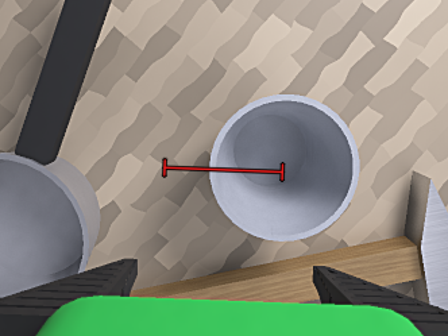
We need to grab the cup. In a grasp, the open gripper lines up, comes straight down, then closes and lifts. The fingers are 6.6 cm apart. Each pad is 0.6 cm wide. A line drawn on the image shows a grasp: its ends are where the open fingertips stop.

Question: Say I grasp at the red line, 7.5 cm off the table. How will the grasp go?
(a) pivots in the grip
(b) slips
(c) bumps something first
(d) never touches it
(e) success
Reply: d
